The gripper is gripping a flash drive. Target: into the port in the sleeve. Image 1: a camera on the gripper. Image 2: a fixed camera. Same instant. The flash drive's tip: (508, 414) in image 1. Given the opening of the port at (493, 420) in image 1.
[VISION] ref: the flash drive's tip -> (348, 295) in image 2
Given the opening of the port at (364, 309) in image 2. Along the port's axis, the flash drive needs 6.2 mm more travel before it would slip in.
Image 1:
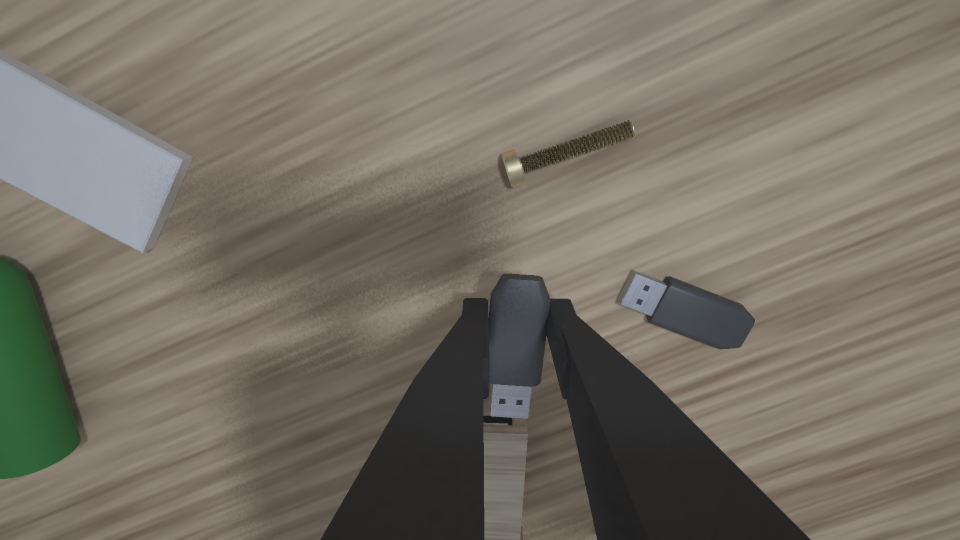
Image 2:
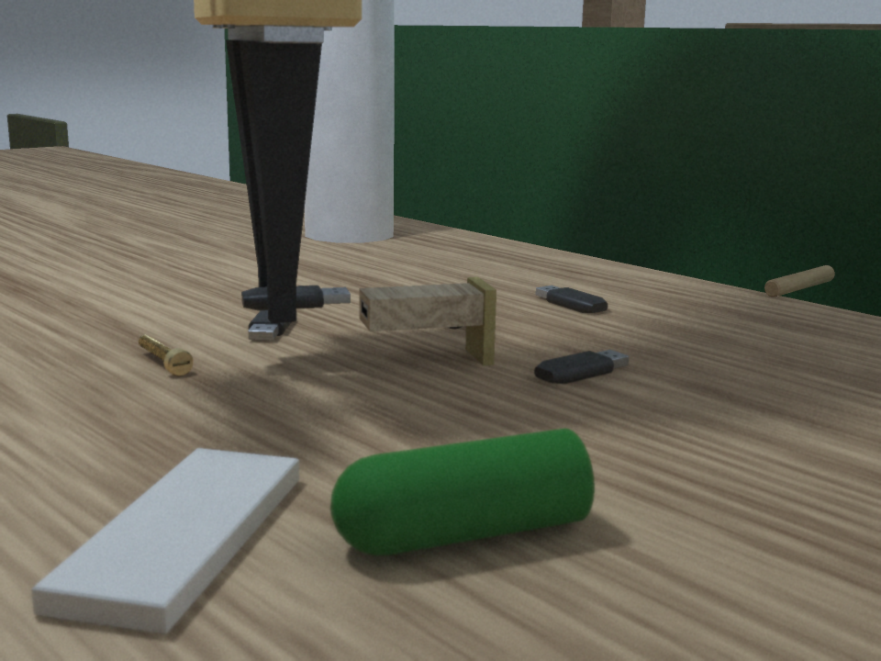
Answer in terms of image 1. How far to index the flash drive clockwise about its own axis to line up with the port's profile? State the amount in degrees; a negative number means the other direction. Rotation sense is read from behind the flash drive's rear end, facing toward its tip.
0

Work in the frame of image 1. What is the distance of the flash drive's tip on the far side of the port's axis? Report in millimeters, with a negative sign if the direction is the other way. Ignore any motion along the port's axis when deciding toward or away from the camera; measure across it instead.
-5.5

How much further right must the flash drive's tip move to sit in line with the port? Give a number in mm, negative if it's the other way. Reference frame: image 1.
-4.9

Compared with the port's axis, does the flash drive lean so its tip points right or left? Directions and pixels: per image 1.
Left

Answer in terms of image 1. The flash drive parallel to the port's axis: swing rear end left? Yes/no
Yes

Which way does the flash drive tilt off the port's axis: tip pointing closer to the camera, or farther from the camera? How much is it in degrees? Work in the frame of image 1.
0°
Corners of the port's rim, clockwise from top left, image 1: (474, 415), (511, 417), (512, 425), (474, 424)
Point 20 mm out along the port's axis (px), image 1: (496, 365)
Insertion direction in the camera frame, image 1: [-0.03, 0.95, 0.31]
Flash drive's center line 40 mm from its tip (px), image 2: (255, 299)
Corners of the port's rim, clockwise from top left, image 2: (361, 300), (367, 307), (367, 318), (361, 311)
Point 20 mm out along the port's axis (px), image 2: (319, 312)
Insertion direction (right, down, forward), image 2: [0.96, -0.06, 0.28]
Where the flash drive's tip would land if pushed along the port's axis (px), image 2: (362, 294)
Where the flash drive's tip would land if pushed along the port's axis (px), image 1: (507, 431)

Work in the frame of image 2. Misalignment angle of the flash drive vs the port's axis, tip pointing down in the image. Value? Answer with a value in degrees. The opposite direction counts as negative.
0

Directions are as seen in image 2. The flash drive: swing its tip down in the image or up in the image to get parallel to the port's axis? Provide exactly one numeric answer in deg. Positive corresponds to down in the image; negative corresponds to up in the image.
0
